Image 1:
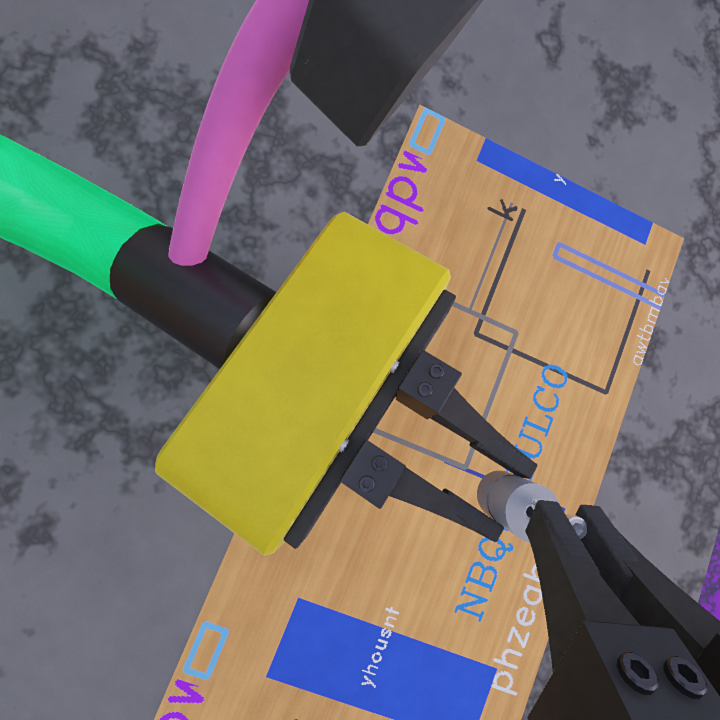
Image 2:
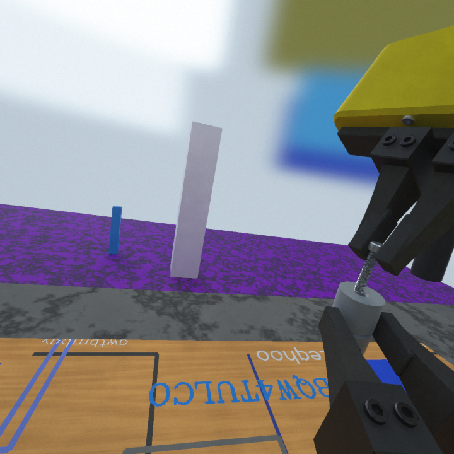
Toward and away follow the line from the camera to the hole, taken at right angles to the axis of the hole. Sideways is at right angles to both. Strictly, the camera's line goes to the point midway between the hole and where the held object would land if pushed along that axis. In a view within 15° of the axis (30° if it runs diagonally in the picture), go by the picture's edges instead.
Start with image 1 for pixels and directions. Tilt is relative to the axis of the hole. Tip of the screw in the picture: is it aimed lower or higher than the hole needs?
higher

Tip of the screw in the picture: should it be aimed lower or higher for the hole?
lower

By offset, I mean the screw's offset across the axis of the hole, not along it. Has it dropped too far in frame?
No

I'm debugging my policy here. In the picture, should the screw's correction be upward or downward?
Downward
